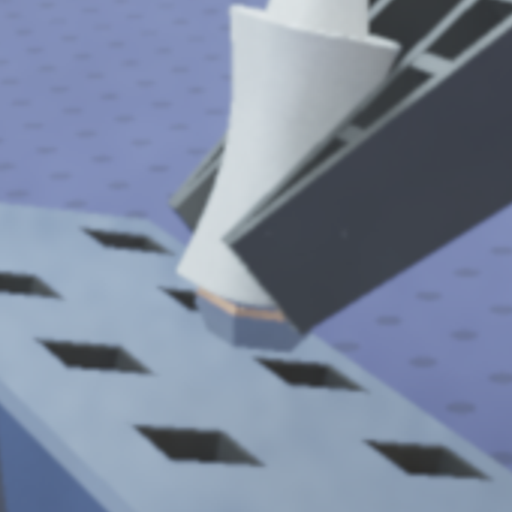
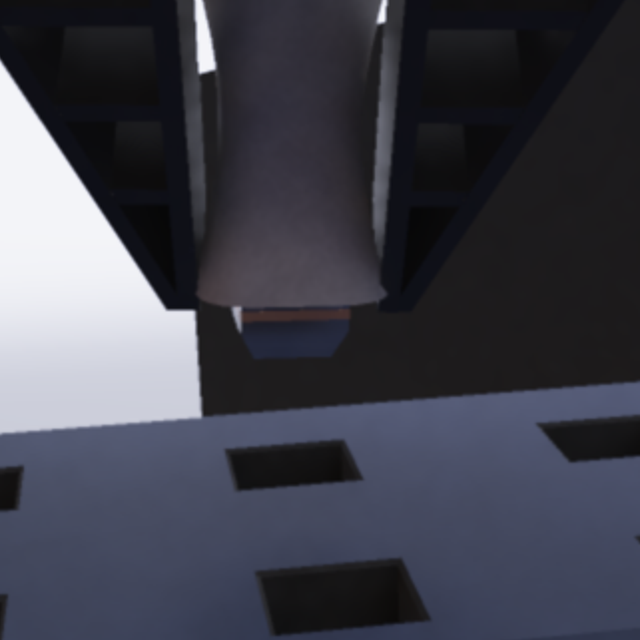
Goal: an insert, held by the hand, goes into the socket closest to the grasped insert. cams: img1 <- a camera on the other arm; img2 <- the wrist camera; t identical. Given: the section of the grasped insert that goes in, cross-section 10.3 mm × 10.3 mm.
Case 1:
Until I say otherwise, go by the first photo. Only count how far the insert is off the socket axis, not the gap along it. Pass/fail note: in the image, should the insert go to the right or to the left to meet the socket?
To the left
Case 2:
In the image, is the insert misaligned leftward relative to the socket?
No
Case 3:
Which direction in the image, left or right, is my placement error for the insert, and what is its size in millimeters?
Right, 3 mm
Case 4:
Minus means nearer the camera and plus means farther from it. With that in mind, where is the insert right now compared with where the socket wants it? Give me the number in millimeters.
+1 mm
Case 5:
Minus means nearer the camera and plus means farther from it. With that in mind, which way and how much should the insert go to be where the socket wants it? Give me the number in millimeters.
-1 mm
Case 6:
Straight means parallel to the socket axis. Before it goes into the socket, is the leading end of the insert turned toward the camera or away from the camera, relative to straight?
toward
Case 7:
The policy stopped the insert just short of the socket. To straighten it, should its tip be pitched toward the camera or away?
Its tip should be pitched away from the camera.
